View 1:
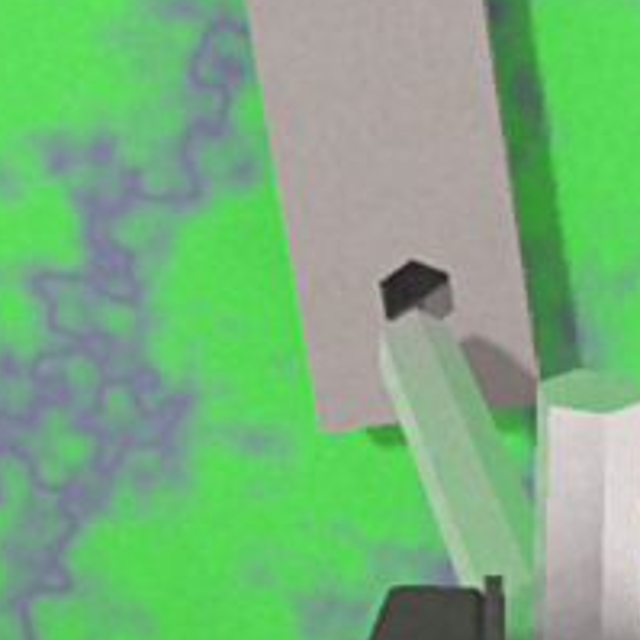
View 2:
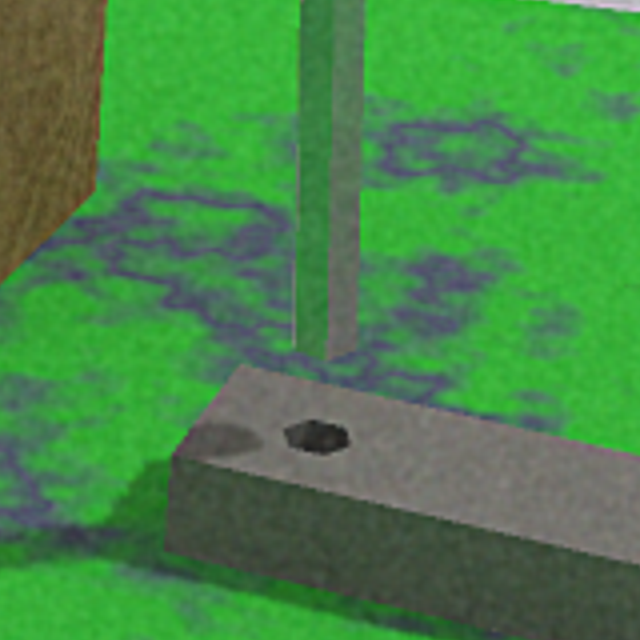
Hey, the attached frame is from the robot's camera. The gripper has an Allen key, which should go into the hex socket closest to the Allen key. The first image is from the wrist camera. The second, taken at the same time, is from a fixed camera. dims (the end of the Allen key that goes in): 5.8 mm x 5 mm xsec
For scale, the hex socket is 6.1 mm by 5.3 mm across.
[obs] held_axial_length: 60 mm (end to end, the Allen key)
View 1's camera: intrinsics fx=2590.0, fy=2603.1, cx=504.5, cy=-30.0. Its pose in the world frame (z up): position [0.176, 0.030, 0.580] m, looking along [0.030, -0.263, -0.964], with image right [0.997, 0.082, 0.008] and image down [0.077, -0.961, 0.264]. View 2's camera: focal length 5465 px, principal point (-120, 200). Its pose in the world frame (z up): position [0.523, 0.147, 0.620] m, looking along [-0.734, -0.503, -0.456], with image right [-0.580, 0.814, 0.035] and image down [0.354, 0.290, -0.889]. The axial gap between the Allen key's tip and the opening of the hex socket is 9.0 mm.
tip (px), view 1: (414, 344)
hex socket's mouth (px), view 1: (417, 296)
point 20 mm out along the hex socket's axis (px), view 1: (410, 410)
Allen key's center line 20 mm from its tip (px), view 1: (461, 459)
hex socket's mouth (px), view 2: (317, 437)
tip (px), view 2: (325, 342)
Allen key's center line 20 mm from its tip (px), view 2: (329, 145)
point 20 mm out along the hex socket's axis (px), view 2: (335, 222)
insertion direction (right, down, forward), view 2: [-0.04, 0.89, 0.46]
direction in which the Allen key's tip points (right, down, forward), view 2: [0.03, 0.80, 0.60]
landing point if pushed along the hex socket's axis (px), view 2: (317, 437)
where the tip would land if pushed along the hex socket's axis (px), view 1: (417, 296)
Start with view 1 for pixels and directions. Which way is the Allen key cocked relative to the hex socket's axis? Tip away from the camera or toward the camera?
away
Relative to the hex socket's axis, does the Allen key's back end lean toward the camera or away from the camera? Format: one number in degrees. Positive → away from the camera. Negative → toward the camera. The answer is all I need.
-2
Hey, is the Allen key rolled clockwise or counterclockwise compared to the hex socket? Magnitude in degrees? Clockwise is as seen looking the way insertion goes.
clockwise, 9 degrees
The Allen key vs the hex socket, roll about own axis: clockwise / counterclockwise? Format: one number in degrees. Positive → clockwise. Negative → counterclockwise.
9
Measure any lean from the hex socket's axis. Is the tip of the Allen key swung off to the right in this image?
No.
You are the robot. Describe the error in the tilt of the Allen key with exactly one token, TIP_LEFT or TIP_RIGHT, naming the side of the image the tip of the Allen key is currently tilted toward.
TIP_LEFT
